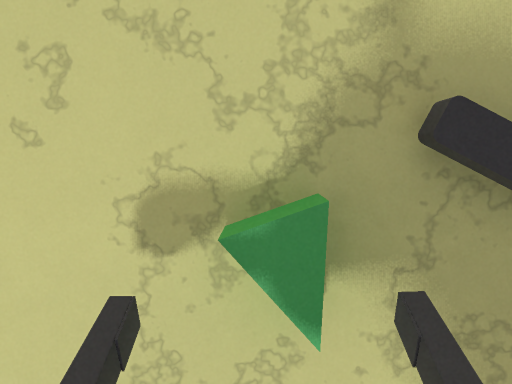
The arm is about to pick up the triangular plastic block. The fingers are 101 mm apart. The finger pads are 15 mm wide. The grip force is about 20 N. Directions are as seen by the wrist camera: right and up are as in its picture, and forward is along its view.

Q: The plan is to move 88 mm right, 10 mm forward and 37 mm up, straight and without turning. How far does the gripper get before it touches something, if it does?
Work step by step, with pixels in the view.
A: Path of the gripper's tip: (266, 308) to (478, 214)
Height above the table: 42 mm to 28 mm
After 47 mm, a finger hits the triangular plastic block at (248, 273).
Answer: About 47 mm
